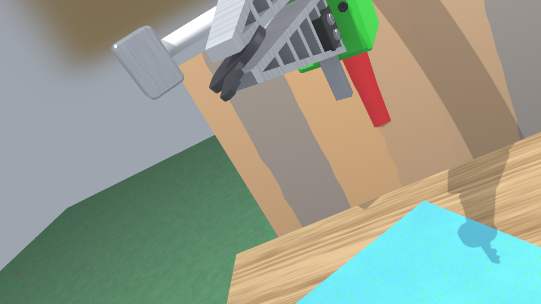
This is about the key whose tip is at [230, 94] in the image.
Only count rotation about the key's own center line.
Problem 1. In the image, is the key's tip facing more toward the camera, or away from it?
Toward
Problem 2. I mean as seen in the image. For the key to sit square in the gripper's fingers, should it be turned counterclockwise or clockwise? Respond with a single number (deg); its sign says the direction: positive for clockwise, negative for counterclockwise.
20
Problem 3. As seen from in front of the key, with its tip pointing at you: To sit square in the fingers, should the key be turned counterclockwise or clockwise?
Clockwise
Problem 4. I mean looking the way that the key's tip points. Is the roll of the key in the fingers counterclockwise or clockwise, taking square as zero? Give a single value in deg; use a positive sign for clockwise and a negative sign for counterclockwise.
20
